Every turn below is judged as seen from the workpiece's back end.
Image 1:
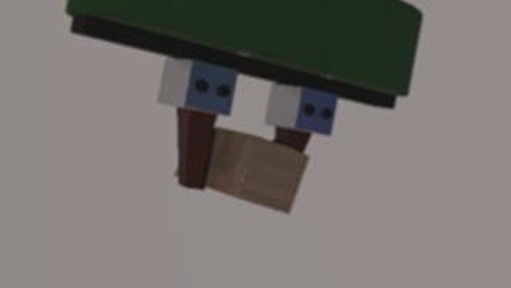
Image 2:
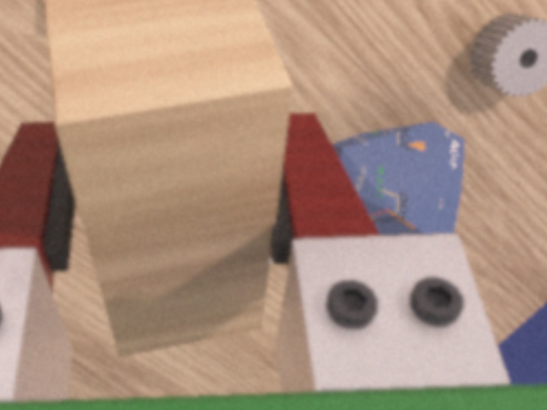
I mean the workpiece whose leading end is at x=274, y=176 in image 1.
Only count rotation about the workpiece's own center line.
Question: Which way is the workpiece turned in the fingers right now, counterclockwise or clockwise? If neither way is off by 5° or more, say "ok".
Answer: Counterclockwise
